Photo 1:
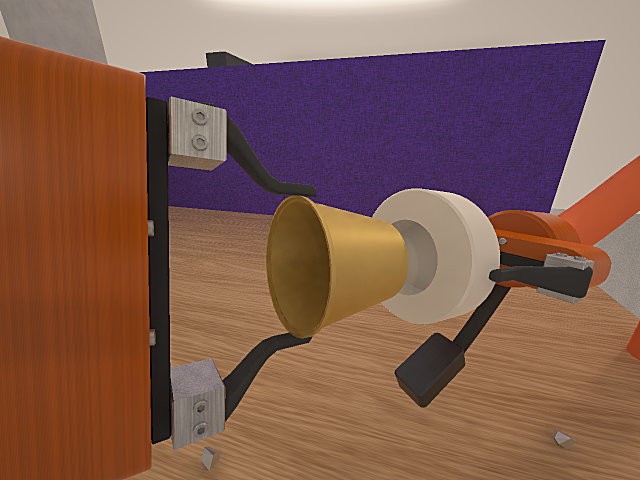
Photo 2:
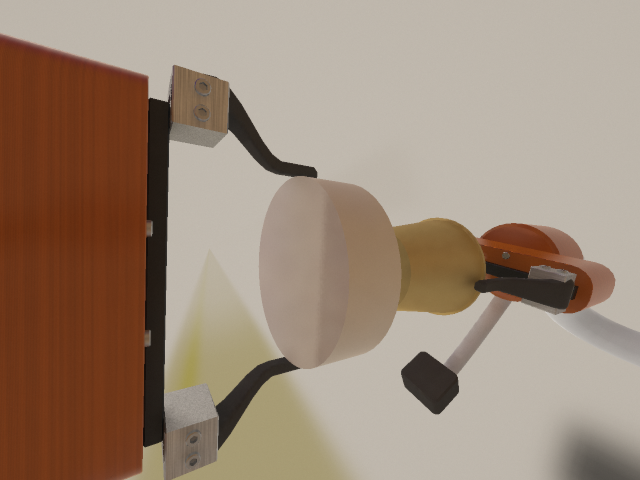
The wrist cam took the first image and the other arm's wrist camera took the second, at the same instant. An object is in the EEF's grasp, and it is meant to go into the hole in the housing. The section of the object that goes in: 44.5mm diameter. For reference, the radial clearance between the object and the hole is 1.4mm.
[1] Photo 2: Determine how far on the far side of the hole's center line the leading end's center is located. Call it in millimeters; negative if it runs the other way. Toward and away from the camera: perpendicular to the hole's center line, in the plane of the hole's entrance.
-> 2.1
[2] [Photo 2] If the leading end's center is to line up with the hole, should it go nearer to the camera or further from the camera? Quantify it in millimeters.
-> 2.1 mm nearer
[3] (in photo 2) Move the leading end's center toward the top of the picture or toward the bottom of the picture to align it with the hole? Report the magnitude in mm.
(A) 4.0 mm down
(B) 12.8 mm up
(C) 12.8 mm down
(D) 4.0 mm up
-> D
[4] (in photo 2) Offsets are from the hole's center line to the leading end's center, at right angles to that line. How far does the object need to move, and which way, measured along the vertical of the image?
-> 4.0 mm toward the top
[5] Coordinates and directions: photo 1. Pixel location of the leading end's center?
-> x=376, y=259
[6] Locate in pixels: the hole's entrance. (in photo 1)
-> x=403, y=257
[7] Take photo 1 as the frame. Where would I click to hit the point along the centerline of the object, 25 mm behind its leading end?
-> x=340, y=262
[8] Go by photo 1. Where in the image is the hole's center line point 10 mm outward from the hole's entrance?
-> x=392, y=258
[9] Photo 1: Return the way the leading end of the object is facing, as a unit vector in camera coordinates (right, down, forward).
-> [0.84, -0.01, 0.54]
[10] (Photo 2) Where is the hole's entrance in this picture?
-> x=339, y=263
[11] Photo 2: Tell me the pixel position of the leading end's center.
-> x=378, y=269
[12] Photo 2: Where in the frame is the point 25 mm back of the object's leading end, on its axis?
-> x=407, y=267
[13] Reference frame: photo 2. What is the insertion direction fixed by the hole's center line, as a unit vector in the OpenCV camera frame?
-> [-0.84, -0.01, -0.54]
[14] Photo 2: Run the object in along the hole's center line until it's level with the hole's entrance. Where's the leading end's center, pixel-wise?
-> x=337, y=271
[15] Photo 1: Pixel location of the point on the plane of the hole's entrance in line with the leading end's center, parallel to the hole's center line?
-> x=409, y=257
